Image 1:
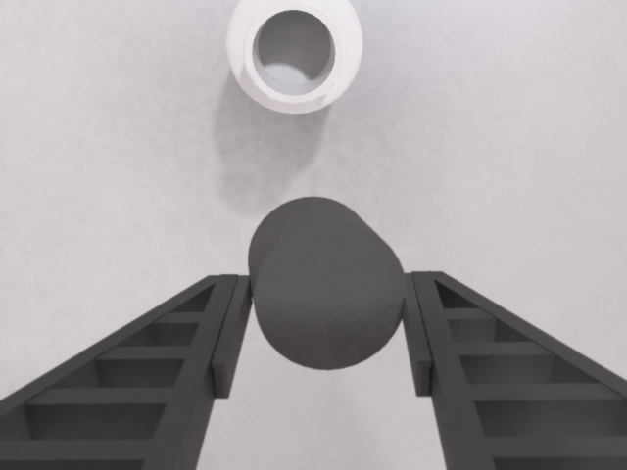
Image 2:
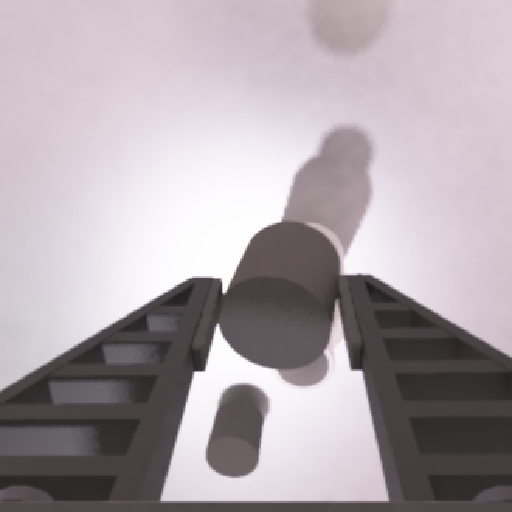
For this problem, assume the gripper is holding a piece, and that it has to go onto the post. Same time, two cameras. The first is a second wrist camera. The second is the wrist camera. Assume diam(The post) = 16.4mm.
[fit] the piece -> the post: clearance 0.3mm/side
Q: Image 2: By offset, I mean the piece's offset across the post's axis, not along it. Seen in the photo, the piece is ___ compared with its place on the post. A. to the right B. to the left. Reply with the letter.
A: B
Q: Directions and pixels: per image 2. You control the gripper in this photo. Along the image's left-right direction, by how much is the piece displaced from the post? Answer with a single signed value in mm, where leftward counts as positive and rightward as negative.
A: +4.0 mm
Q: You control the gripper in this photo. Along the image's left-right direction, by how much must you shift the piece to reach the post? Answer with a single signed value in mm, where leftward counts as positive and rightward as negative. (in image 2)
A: -4.0 mm
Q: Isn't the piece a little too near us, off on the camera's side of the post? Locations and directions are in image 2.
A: Yes
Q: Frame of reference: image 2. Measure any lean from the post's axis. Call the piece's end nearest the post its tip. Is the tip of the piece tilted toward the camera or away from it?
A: toward
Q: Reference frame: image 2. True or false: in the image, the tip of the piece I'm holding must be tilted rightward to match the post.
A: False
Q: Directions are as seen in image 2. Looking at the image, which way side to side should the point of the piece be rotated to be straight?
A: Left
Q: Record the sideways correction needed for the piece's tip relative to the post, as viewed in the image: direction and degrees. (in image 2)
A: Left, 6°
